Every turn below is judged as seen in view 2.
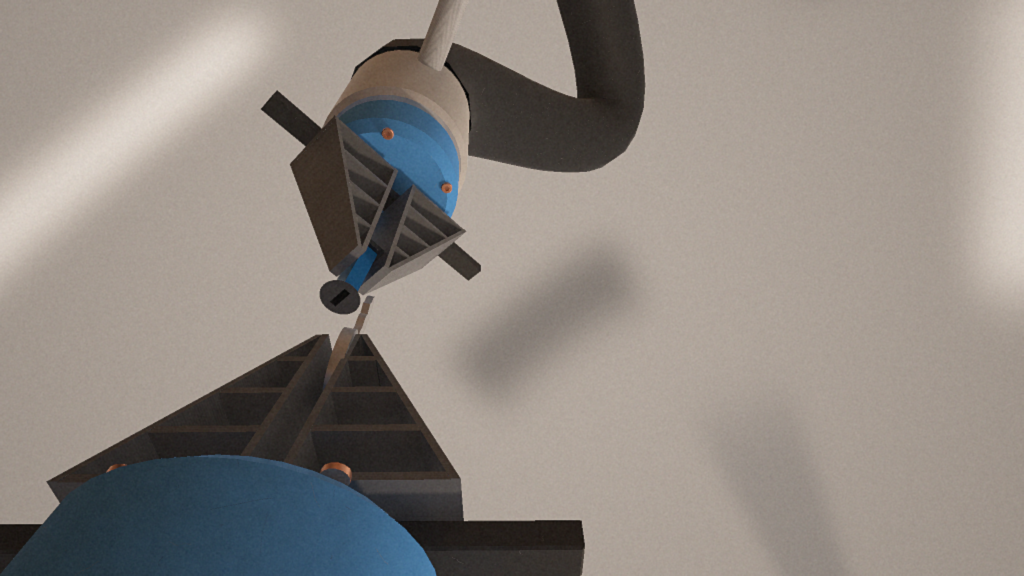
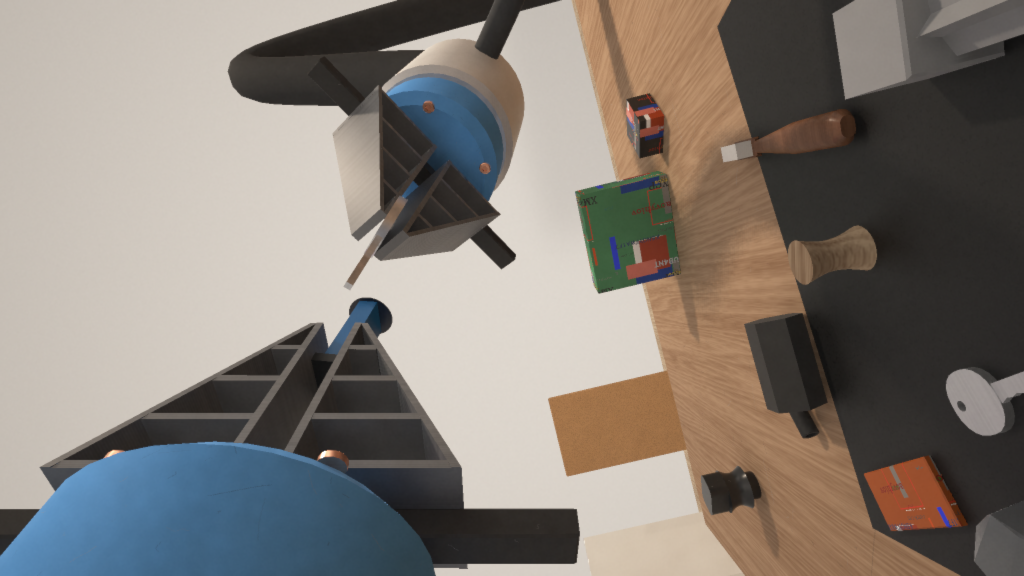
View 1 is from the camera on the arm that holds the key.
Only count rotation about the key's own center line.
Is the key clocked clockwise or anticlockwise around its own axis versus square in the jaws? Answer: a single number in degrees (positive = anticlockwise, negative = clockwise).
+15
